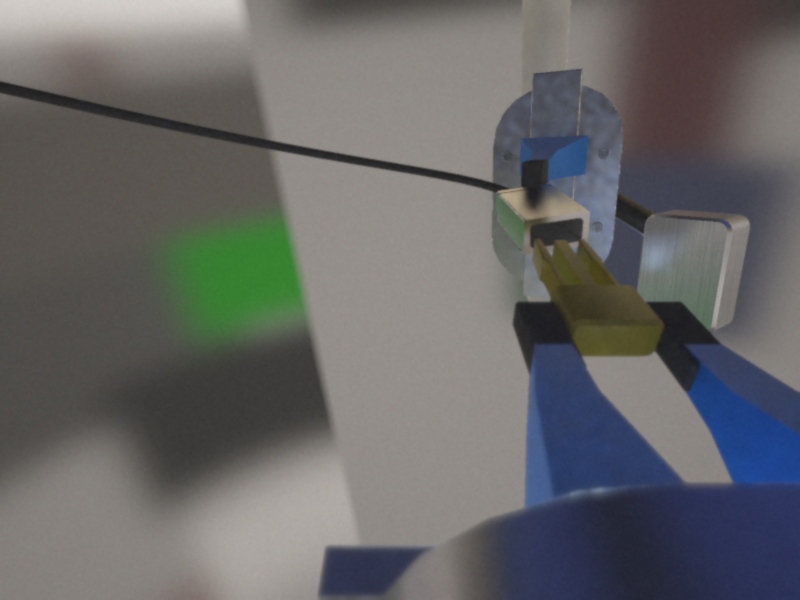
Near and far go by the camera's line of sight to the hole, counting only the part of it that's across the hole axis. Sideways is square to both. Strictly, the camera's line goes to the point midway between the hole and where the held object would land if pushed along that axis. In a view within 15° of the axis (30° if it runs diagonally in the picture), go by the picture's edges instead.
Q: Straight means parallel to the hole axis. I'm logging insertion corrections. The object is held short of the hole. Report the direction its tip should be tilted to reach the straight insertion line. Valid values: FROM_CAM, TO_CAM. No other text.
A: TO_CAM

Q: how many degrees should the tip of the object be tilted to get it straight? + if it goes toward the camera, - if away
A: +2°

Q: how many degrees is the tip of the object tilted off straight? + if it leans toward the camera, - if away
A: -2°

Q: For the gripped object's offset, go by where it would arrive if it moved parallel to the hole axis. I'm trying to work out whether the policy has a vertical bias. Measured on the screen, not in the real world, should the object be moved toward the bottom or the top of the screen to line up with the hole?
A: Top

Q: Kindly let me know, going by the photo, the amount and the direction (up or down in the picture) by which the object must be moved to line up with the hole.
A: Up, 3.2 mm

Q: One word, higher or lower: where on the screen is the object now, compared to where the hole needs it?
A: lower

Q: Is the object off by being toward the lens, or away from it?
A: Toward the lens, 2.8 mm.

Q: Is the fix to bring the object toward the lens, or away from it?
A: Away from the lens, 2.8 mm.

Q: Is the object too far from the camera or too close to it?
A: Too close to the camera, by 2.8 mm.

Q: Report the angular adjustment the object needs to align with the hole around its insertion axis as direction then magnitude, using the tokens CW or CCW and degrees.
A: CCW 7

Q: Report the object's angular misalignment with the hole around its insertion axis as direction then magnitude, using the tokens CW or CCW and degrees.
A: CW 7

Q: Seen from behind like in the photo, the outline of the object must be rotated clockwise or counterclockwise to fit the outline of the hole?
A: counterclockwise

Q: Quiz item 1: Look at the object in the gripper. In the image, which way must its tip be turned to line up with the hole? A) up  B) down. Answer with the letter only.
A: B

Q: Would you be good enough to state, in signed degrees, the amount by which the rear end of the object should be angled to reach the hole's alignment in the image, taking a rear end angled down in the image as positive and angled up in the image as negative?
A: -6°

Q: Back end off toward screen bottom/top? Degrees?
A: Toward screen bottom, 6°
